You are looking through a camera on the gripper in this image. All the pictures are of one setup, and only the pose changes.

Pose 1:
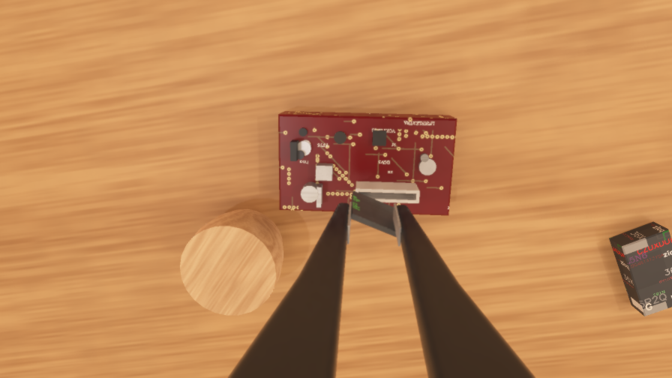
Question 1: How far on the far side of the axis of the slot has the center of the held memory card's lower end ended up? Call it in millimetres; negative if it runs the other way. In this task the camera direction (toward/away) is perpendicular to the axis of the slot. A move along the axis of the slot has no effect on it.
1.0

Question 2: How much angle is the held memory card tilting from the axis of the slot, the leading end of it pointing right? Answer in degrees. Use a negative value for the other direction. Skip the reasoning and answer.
0

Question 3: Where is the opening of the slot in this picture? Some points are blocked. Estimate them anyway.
[387, 196]

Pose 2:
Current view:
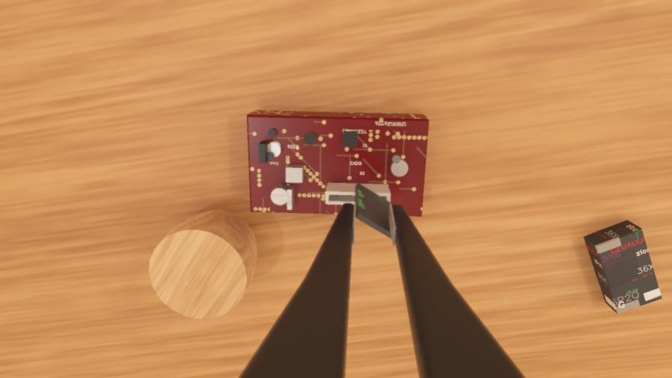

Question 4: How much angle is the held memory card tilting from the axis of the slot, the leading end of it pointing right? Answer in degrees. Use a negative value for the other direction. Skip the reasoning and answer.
1

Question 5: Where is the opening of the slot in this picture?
[357, 198]

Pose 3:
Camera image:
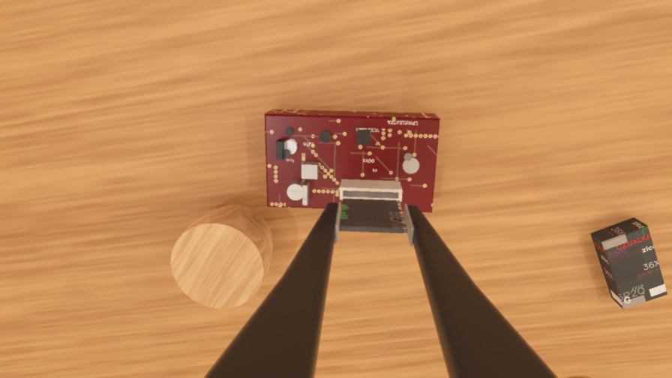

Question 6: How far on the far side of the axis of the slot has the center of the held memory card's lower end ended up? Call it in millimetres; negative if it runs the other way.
0.0

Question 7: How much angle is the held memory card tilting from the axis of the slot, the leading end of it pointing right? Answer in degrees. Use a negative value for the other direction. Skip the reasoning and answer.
0

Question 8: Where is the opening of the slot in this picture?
[370, 194]

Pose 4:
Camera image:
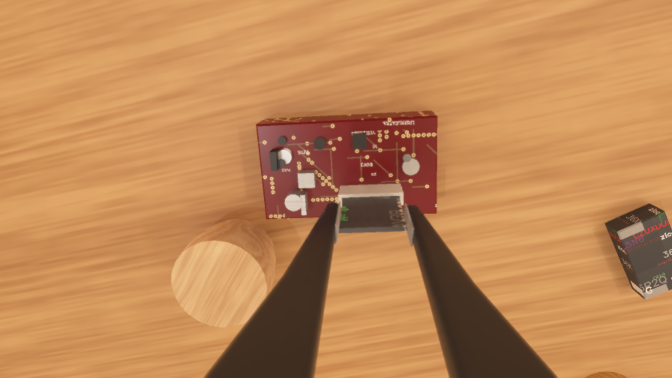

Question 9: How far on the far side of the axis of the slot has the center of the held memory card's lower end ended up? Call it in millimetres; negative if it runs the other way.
0.0

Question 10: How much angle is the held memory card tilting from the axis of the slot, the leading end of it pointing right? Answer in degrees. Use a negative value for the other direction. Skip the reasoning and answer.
0

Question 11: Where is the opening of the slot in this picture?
[370, 199]
